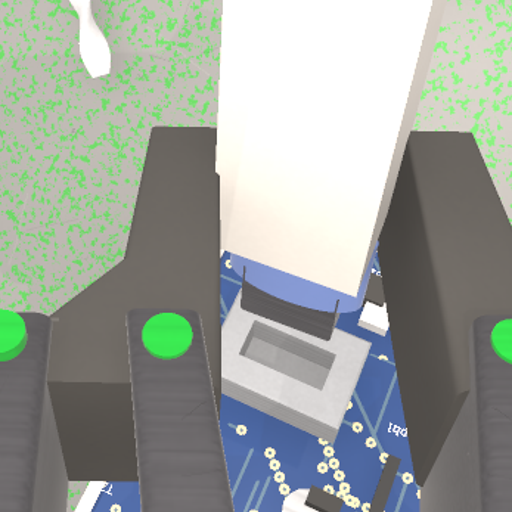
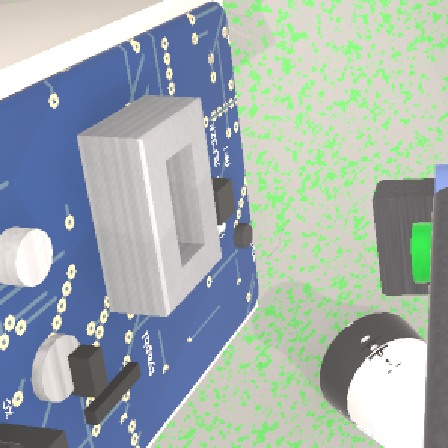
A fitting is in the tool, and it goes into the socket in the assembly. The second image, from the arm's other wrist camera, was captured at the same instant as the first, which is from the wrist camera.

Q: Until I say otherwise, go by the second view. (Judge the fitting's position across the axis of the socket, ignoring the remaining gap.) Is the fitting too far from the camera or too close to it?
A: Too close to the camera, by 4 mm.
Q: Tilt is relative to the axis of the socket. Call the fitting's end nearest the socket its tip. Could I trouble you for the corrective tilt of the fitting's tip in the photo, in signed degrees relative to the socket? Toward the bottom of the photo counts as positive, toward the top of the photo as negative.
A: -5.7°
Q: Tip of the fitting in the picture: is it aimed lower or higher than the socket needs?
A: lower
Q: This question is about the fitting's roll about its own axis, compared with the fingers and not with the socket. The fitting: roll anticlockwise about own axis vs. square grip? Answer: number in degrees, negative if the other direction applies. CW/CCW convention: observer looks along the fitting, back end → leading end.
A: -22.9
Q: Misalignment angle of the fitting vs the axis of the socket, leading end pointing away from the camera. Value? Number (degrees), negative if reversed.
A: -7.0
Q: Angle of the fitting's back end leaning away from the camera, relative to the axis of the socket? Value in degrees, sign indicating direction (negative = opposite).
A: 7.0
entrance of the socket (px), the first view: (287,354)
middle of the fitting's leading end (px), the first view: (290,311)
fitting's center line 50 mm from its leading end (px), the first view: (335,34)
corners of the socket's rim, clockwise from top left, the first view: (254,319), (336,354), (321,390), (238,354)
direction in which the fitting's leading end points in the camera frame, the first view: [-0.01, 0.68, 0.73]
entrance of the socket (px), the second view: (186,204)
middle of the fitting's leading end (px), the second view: (379,238)
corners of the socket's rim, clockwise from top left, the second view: (165,161), (190,142), (205,244), (181,267)
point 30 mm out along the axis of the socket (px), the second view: (408,219)
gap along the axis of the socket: 28 mm
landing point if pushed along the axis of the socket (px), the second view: (169,223)
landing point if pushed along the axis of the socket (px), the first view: (278,380)
